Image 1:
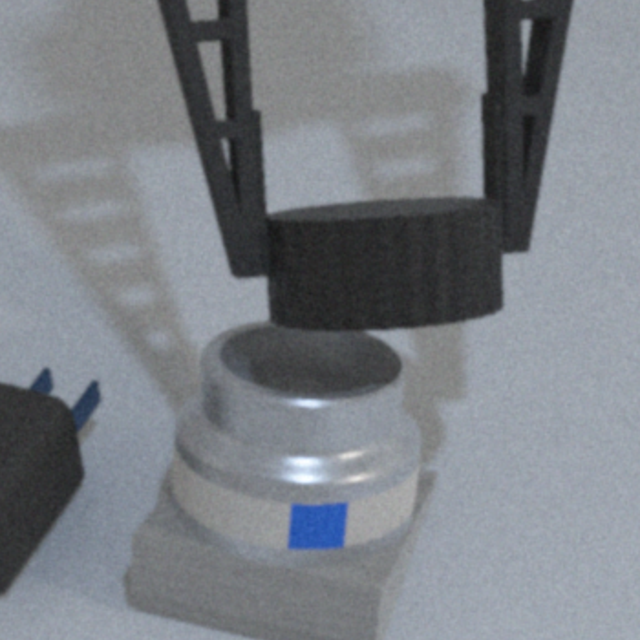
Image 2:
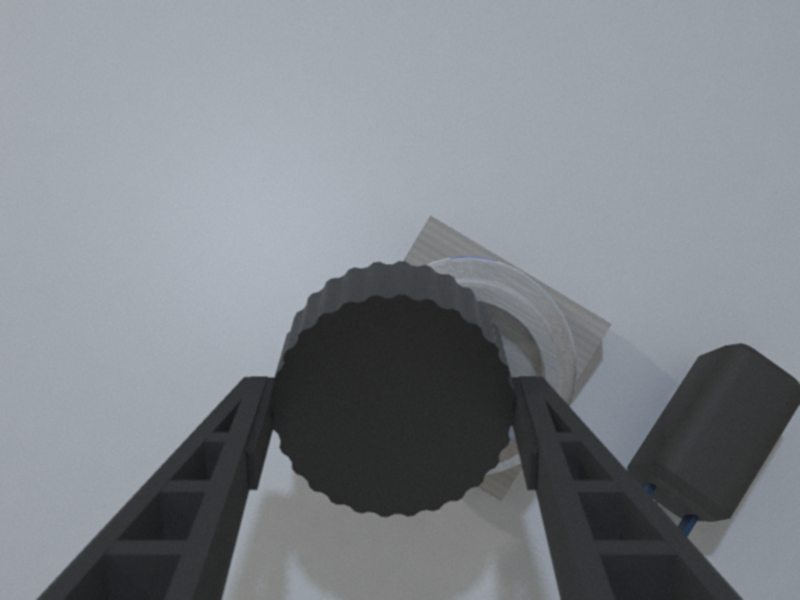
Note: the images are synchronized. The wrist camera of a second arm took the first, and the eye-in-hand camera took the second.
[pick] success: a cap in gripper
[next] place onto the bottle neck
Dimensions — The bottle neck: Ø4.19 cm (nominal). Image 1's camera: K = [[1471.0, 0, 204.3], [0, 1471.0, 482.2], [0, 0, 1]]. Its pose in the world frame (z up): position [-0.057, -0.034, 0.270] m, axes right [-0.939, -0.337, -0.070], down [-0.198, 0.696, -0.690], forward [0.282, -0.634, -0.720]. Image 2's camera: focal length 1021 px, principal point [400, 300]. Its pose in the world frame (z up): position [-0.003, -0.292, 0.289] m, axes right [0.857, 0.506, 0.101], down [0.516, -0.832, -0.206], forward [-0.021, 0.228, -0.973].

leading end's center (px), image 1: [385, 312]
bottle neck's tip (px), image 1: [303, 357]
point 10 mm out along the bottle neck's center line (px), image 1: [306, 311]
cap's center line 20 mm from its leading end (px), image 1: [380, 211]
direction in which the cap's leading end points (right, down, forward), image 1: [0.07, 0.97, 0.25]
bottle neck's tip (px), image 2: [466, 378]
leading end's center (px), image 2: [393, 367]
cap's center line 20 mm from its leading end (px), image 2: [393, 408]
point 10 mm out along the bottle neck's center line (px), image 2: [466, 385]
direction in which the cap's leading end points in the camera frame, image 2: [0.00, -0.33, 0.94]
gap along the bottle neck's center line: 10.7 mm
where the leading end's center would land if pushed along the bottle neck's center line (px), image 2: [397, 360]
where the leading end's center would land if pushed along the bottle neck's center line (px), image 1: [379, 361]
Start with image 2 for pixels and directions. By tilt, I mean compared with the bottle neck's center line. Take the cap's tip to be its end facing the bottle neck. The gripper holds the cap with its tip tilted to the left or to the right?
The tip is tilted to the left.
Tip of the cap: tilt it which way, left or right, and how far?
3.5° to the right
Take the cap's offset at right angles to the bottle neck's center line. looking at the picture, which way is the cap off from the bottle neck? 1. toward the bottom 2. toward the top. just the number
2
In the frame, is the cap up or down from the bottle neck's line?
It's up from the line in the frame.
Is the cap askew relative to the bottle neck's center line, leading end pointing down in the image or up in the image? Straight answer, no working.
up
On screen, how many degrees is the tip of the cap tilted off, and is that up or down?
15.6°, up
